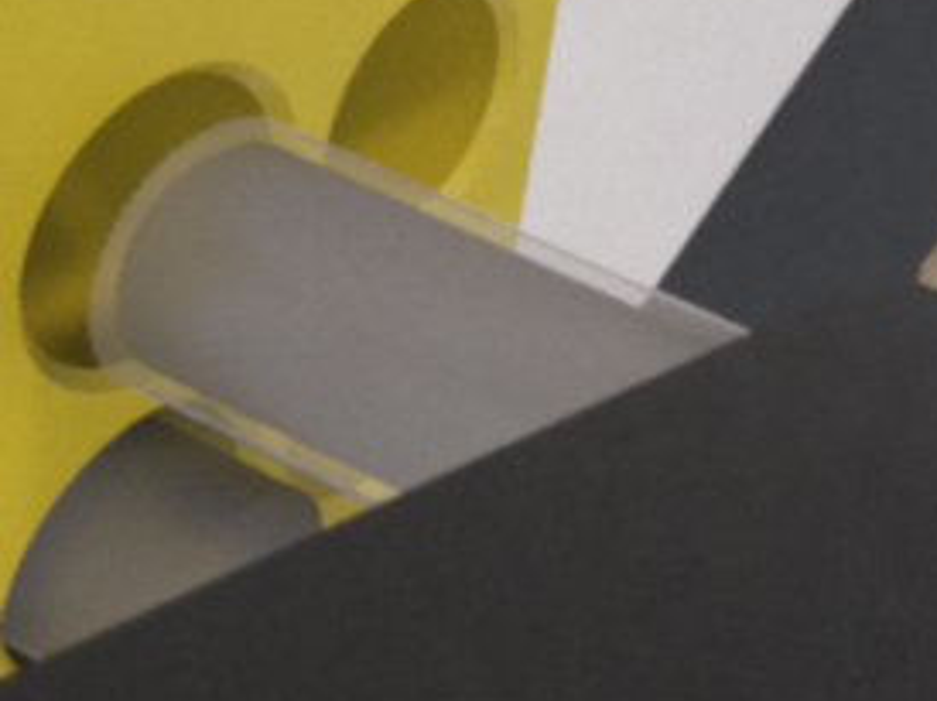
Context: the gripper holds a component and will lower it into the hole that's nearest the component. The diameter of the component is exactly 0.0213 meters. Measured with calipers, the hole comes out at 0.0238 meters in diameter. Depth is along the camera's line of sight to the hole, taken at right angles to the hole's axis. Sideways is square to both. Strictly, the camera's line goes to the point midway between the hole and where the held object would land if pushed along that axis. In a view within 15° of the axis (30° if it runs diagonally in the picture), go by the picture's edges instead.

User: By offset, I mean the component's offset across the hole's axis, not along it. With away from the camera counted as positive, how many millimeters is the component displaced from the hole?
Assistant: -1 mm
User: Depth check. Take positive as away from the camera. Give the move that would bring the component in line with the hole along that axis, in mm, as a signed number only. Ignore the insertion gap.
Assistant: +1
